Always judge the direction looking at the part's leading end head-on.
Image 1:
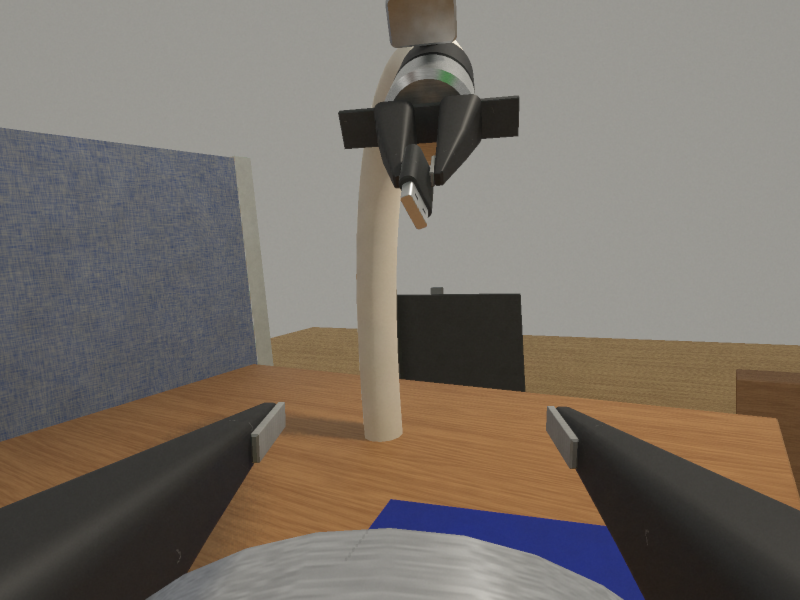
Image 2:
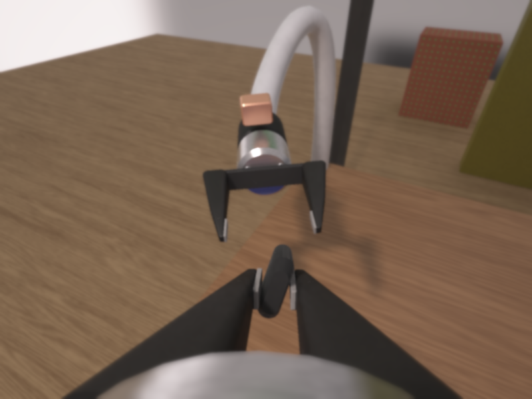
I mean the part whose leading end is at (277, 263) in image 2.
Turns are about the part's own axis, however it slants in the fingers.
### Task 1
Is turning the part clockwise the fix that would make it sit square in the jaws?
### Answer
Yes
